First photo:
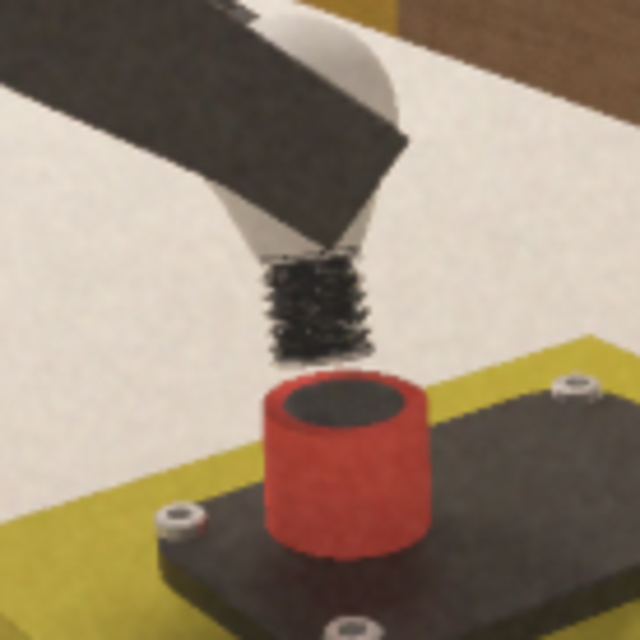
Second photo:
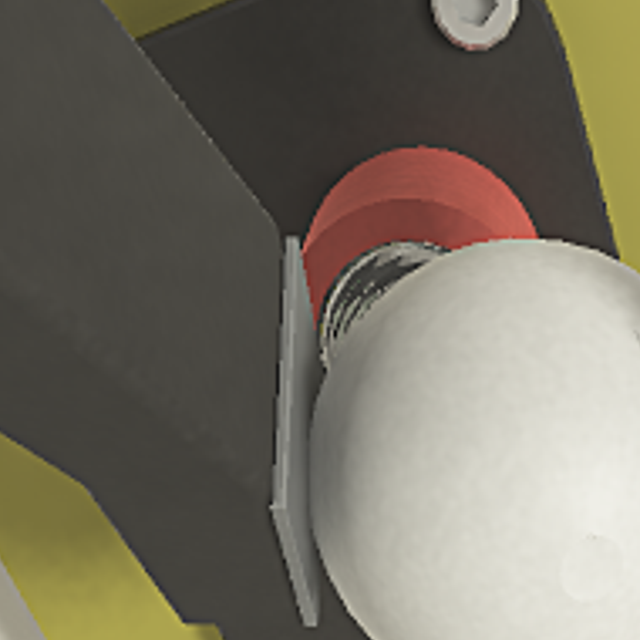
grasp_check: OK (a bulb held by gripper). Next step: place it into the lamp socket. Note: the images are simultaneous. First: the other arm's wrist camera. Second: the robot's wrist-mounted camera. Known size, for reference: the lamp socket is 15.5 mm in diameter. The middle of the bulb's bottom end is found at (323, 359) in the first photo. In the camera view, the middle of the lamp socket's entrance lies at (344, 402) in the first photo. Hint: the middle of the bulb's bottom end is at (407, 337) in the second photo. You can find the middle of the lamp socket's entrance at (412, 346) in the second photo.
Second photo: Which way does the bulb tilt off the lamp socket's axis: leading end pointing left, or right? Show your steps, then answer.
Leading end at (407, 337)
30 mm back along its center line: (522, 481)
If it were straight, that would be at (376, 495)
The difference has a component of 139.9 px right
At about 16.3 px/mm, that's 139.9 / 16.3 = 8.6 mm
Its tail end leans asin(8.6 / 30) = 17° that way, so its leading end points left
Answer: Left

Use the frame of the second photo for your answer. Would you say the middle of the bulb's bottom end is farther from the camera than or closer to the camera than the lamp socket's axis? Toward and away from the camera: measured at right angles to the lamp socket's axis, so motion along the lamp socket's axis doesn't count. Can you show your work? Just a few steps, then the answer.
The second photo: leading end at (407, 337), lamp socket at (412, 346)
The first photo: leading end at (323, 359), lamp socket at (344, 402)
Let g be the gap along the axis, d the offset away from the second photo's camera, and s the offset to the right in the second photo
s ≈ -0.5 mm
In the second photo it looks -0.5 mm out along the axis: 0.31 g + 0.95 d + 0.01 s = -0.5
In the first photo it looks 5.4 mm out along the axis: 0.91 g + 0.02 d + 0.41 s = 5.4
Solving: g = 6.2 mm, d = -2.5 mm
Answer: Closer

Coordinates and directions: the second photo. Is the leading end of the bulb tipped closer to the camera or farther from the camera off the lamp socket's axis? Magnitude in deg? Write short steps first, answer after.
Leading end at (407, 337)
30 mm back along its center line: (522, 481)
If it were straight, that would be at (376, 495)
The difference has a component of 40.1 px closer to the camera
At about 15.99 px/mm, that's 40.1 / 15.99 = 2.5 mm
Its tail end leans asin(2.5 / 30) = 5° that way, so its leading end points farther from the camera
Answer: Farther, 5 degrees
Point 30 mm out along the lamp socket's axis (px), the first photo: (338, 177)
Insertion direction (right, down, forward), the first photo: [0.05, 0.94, 0.33]
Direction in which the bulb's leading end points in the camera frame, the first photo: [0.13, 0.99, 0.04]
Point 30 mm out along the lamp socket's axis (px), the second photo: (384, 497)
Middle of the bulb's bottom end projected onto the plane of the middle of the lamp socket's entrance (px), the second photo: (412, 311)
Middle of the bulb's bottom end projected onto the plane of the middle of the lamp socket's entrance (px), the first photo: (324, 405)

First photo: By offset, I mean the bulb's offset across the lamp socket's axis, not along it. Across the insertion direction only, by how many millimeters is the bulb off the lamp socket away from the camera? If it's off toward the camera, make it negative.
-0.7 mm

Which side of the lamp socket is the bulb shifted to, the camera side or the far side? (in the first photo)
The camera side, 0.7 mm.
